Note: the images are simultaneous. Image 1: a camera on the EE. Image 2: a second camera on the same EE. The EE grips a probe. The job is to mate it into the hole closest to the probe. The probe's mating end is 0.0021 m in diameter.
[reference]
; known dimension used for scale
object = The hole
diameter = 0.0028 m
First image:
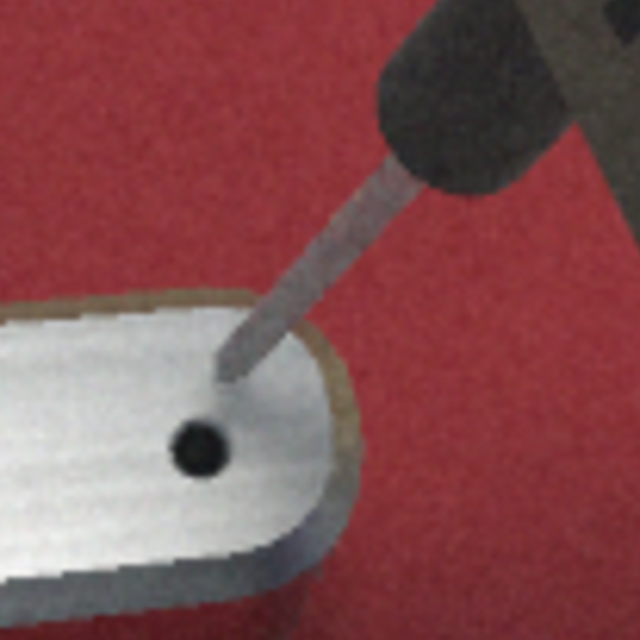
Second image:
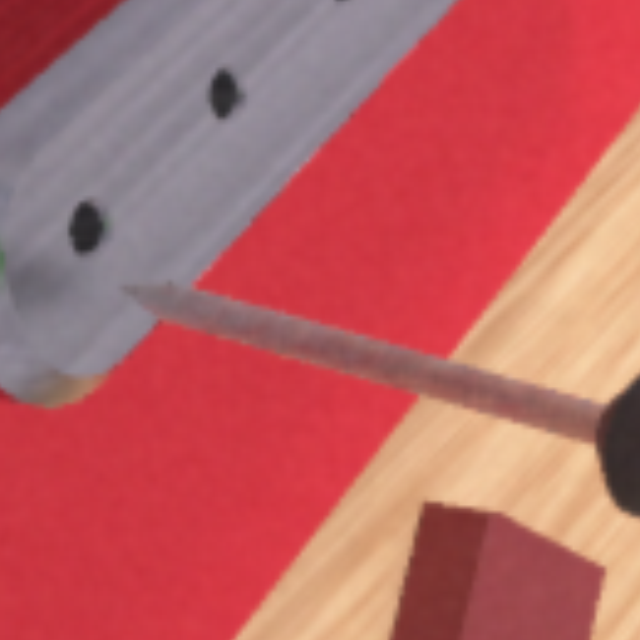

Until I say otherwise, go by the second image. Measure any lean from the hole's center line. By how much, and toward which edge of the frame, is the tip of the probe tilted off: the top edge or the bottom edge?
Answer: 6° toward the top edge

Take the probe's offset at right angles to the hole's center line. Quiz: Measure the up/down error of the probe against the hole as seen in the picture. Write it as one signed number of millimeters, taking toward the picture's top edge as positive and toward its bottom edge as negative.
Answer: -3.0 mm

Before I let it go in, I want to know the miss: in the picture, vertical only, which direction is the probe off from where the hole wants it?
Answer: Down

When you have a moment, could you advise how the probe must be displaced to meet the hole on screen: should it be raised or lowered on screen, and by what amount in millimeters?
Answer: Raised, 3.0 mm

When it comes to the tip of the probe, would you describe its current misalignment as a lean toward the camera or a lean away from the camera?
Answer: Away

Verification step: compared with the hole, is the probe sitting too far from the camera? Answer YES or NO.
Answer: YES

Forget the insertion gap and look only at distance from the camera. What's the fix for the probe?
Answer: Move it toward the camera.
